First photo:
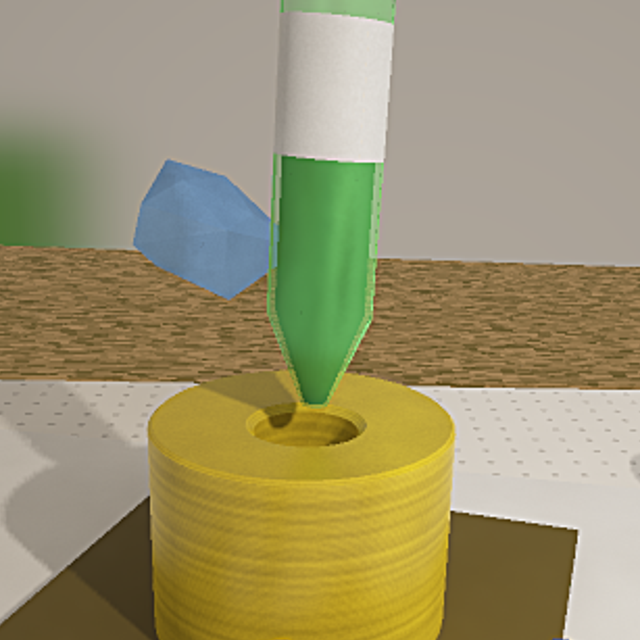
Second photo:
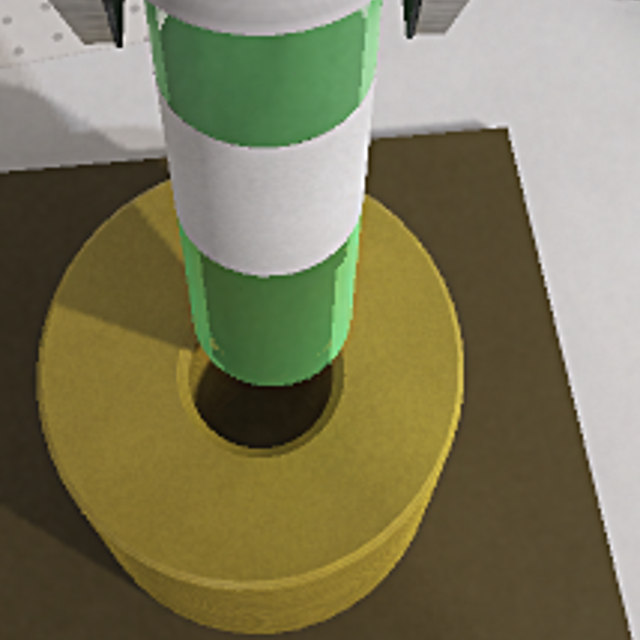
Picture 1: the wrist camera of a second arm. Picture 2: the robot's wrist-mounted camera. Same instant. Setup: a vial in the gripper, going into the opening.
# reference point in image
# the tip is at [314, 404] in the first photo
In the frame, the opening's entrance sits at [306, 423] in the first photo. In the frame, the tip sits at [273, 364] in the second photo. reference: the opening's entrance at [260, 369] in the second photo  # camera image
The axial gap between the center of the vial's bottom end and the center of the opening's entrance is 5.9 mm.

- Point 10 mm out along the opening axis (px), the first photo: [307, 386]
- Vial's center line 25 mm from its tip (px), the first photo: [320, 307]
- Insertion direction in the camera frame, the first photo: [-0.06, 0.94, 0.33]
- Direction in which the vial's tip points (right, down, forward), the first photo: [-0.09, 0.96, 0.27]
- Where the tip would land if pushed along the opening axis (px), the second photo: [274, 374]
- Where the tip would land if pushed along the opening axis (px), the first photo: [313, 426]
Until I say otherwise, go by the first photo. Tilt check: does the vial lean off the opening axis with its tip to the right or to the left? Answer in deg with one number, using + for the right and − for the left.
-2.1
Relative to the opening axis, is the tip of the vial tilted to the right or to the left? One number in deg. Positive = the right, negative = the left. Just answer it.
-2.1
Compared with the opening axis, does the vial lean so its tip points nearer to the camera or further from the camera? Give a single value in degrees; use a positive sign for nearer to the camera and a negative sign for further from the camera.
3.4
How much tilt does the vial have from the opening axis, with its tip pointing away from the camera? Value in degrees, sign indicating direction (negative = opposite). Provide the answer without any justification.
-3.4
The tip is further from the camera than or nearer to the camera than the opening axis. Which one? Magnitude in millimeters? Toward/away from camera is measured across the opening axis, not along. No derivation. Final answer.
2 mm nearer
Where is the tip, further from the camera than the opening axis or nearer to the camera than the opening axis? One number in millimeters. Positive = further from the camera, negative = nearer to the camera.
-2
